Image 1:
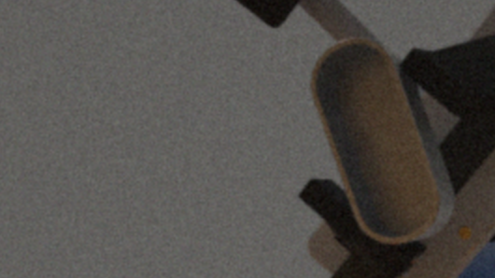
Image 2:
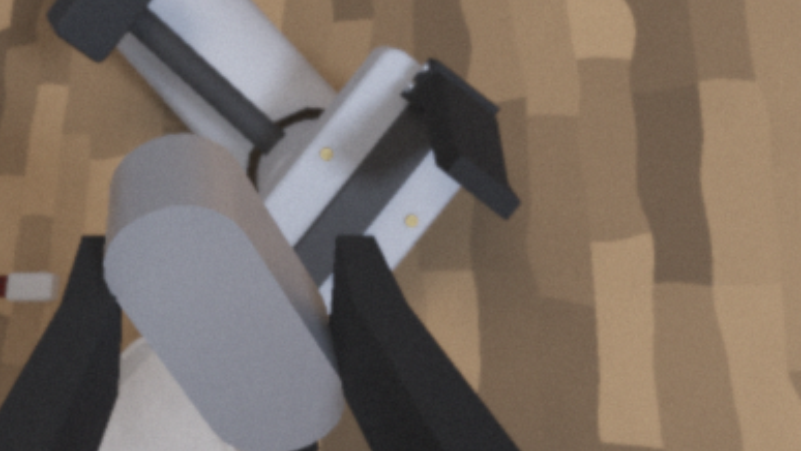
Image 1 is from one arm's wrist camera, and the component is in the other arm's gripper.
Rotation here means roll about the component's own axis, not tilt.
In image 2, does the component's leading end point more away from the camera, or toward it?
Away
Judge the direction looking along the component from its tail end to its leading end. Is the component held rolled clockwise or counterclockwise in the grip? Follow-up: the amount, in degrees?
29° counterclockwise
